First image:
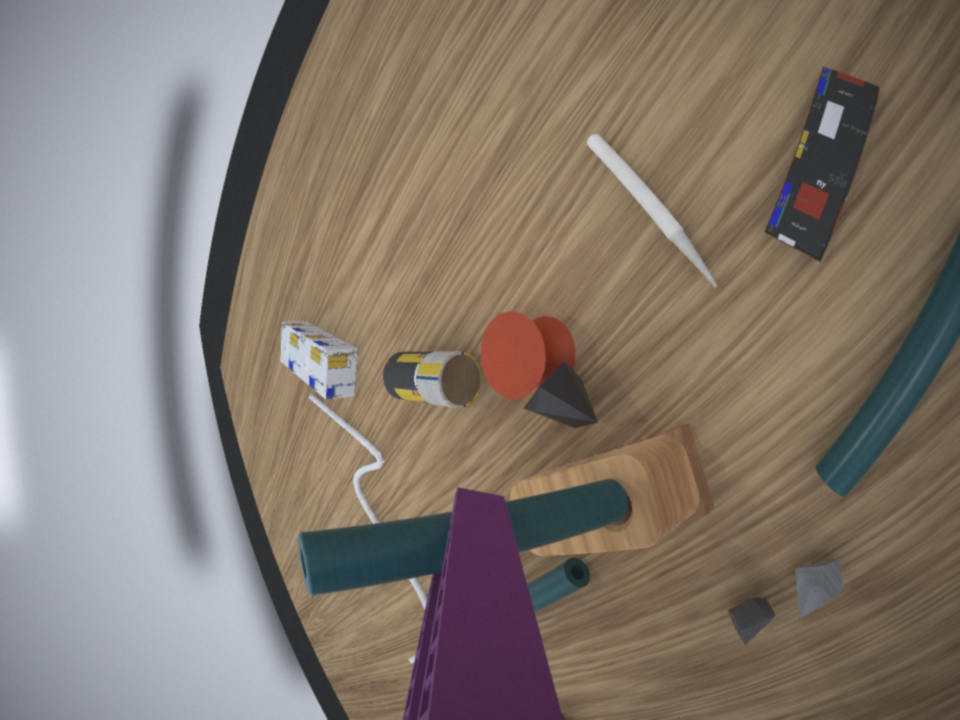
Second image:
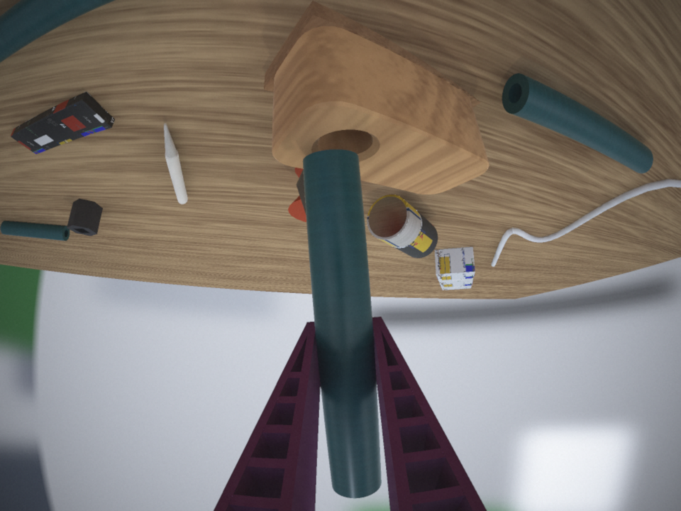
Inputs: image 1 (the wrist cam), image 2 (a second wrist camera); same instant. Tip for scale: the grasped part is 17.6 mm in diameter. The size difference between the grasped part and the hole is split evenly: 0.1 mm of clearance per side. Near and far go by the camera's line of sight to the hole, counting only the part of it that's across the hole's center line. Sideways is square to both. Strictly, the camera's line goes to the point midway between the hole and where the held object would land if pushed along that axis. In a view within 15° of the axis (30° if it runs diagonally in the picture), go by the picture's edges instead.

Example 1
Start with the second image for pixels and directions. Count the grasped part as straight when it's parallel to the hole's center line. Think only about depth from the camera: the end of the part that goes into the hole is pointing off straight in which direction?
Toward the camera

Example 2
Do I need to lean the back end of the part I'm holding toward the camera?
Yes.

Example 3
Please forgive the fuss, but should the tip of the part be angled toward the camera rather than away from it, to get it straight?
No

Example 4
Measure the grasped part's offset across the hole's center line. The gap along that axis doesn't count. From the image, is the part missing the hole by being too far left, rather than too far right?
Yes

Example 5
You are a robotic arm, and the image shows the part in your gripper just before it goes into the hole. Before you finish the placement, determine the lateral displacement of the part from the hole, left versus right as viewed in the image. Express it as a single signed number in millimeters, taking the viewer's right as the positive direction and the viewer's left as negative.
-5.1 mm

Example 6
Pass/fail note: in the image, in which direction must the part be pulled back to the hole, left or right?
Right
